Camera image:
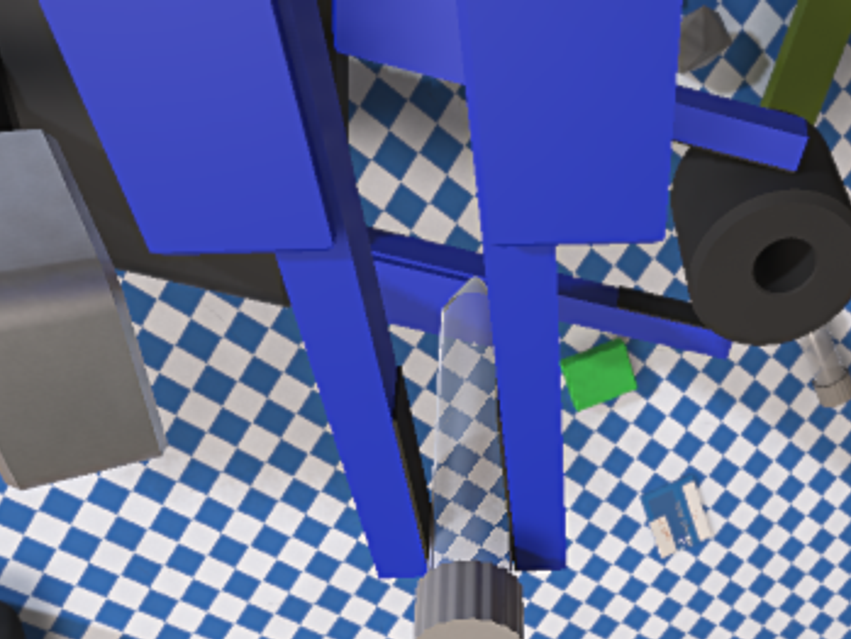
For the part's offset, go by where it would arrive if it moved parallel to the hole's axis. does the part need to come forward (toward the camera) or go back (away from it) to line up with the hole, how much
back, 34.9 mm

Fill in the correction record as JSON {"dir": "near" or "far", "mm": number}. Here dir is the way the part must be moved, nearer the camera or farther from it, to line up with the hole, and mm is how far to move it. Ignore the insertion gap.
{"dir": "far", "mm": 34.9}

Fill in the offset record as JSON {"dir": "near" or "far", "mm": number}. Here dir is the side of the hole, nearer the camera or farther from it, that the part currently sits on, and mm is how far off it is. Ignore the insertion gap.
{"dir": "near", "mm": 34.9}

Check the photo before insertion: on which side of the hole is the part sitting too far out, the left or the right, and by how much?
The left, 65.1 mm

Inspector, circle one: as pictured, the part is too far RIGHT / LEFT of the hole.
Left

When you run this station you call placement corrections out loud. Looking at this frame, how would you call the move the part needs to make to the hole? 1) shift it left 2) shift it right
2
